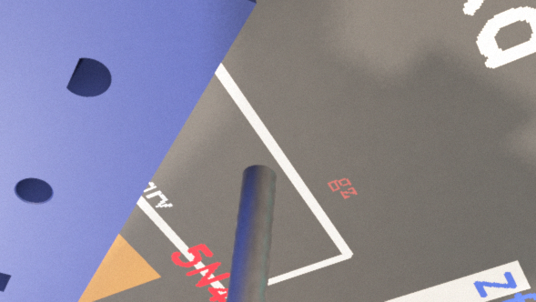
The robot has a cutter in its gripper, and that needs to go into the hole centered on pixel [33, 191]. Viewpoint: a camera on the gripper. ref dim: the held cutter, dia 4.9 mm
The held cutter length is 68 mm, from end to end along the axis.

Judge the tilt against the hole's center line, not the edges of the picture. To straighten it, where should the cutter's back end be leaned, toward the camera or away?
It should be leaned toward the camera.
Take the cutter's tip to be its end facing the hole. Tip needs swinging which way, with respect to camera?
Away from the camera.
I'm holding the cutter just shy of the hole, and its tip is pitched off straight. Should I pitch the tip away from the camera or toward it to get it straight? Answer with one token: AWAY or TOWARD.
AWAY
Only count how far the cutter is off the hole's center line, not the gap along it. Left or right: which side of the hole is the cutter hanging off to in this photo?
right
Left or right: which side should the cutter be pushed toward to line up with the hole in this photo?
left
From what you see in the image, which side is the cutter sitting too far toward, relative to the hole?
The right
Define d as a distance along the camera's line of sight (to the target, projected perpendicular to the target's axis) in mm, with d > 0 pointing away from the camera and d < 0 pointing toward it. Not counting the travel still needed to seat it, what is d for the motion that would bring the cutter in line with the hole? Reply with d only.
9.4
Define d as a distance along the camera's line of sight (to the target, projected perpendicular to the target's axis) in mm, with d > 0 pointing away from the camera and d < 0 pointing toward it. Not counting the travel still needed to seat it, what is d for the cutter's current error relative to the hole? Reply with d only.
-9.4
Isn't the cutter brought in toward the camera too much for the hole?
Yes
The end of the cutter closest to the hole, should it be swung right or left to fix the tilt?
It should be swung left.
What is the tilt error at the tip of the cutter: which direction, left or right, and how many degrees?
Right, 9°
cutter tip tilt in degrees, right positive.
9
